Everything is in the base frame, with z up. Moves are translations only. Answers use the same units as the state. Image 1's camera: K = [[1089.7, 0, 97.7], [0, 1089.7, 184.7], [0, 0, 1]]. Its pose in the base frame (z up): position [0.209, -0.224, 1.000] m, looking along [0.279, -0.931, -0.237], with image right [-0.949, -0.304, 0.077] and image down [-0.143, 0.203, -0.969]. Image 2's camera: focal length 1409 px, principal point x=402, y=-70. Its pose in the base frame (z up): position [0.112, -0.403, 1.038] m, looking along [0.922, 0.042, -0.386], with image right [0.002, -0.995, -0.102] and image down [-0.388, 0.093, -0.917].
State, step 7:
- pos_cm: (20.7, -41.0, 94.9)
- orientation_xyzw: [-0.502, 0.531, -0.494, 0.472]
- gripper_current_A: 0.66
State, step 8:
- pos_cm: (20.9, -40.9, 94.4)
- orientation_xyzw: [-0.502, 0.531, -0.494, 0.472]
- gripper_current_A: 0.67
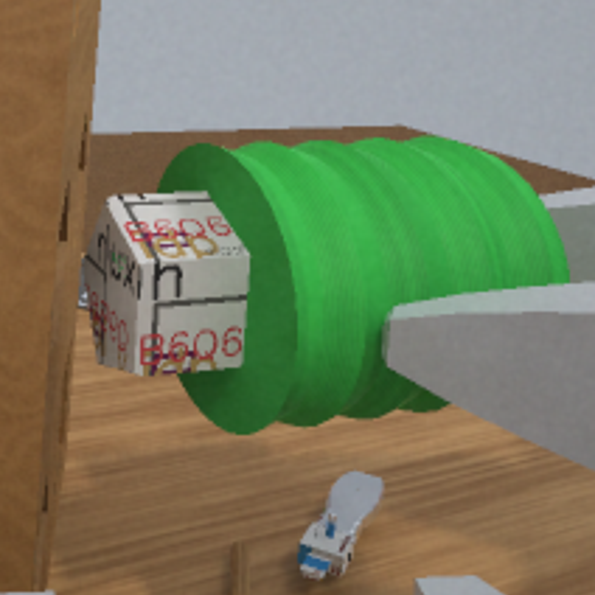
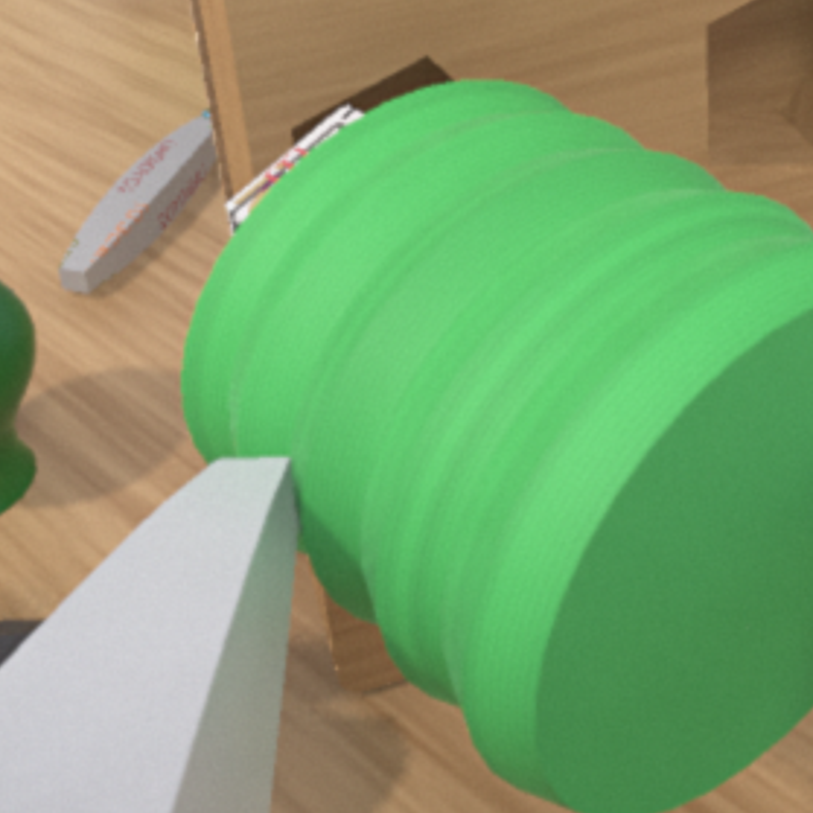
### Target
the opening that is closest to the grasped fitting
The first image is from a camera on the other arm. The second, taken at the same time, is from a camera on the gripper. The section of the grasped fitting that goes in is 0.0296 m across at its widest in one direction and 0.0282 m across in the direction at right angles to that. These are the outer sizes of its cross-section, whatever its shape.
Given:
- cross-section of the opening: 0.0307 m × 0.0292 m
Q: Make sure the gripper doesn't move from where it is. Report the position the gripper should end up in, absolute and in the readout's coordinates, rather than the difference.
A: (20.9, -40.9, 94.4)

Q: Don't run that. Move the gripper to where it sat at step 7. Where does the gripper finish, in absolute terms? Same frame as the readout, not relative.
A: (20.7, -41.0, 94.9)
